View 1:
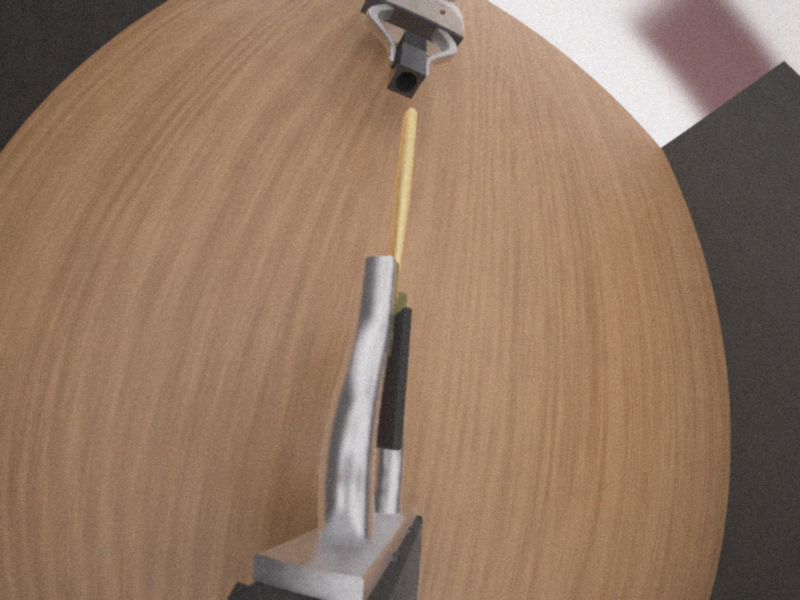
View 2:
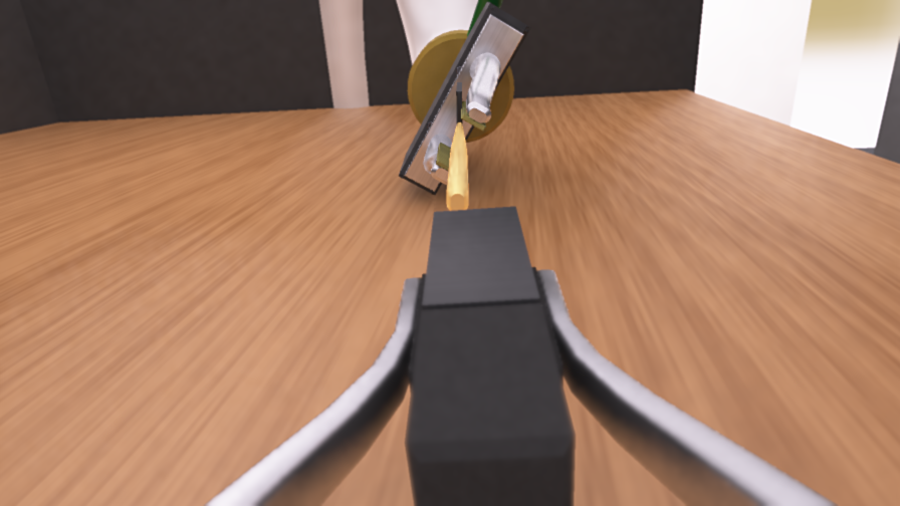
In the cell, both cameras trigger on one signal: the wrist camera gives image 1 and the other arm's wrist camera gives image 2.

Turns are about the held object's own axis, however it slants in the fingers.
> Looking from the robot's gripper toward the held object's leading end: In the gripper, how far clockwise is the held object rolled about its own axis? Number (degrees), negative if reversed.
30
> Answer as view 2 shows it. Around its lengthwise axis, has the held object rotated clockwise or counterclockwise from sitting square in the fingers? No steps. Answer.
Counterclockwise
